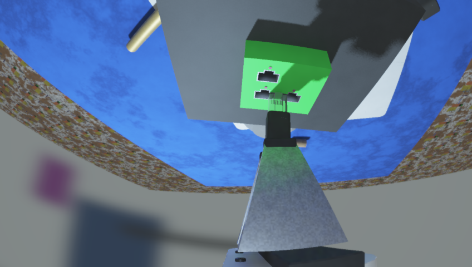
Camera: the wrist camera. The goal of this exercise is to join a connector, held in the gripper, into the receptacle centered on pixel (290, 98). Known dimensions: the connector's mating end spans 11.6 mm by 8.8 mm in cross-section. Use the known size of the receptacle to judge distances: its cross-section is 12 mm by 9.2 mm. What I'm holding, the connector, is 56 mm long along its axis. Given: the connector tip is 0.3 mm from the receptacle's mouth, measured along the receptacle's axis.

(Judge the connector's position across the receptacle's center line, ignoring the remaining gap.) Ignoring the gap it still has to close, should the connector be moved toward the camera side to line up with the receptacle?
No
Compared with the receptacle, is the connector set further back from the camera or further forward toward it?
Further forward
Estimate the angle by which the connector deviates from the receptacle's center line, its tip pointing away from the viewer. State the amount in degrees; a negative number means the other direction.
-2
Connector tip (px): (277, 96)
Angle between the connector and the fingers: 5 deg
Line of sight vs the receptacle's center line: 53 deg
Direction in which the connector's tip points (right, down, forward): [0.09, -0.90, 0.43]
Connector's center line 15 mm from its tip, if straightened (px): (277, 115)
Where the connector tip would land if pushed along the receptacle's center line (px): (277, 96)
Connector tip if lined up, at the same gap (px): (290, 98)
